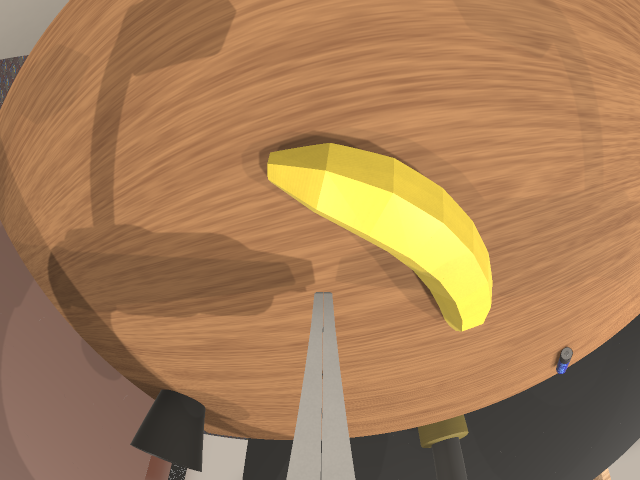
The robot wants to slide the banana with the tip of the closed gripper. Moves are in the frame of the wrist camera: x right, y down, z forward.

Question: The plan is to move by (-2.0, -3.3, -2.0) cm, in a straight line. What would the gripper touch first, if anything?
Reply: Nothing

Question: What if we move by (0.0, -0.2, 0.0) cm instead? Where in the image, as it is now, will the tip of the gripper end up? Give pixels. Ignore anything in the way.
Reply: (322, 294)

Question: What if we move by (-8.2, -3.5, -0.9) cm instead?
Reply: (150, 221)

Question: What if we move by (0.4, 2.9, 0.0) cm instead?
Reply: (332, 356)
